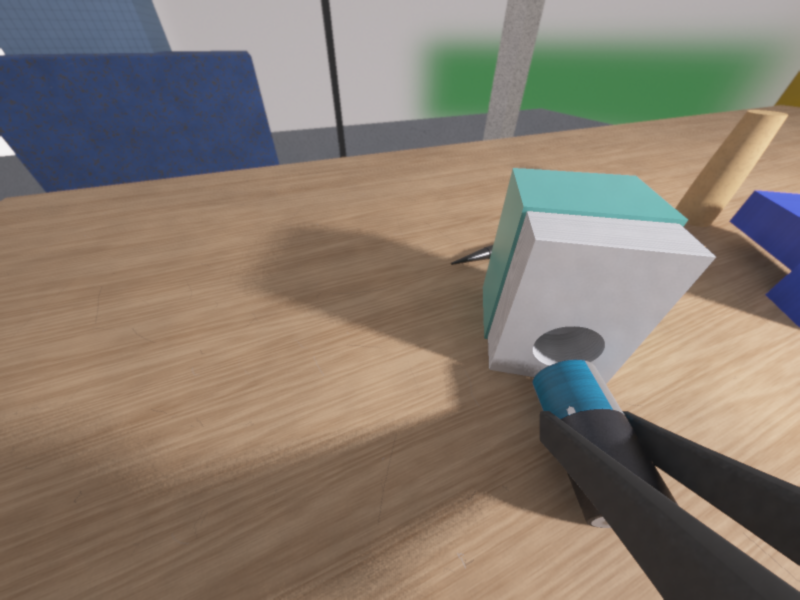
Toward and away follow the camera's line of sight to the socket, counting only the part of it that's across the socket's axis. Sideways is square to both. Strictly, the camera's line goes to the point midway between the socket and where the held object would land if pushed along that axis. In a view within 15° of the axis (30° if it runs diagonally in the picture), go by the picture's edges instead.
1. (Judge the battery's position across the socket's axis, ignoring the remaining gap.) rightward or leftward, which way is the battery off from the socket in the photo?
leftward

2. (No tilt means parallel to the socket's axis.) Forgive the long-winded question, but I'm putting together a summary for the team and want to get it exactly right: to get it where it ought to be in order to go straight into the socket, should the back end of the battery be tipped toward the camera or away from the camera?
Toward

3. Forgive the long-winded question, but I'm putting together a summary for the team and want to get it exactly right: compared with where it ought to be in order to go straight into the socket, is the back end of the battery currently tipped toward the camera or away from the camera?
Away

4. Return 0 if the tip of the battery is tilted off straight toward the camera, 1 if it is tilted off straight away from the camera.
0

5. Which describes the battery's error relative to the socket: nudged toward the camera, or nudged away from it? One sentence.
It's nudged away from the camera.

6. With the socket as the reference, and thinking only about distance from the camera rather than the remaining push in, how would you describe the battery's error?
Further from the camera than the target

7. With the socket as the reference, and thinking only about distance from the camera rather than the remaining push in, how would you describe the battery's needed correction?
Closer to the camera

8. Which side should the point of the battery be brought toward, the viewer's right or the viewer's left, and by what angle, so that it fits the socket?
The viewer's right, 10°

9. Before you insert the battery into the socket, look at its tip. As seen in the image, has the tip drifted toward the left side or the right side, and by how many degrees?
The left side, 10 degrees
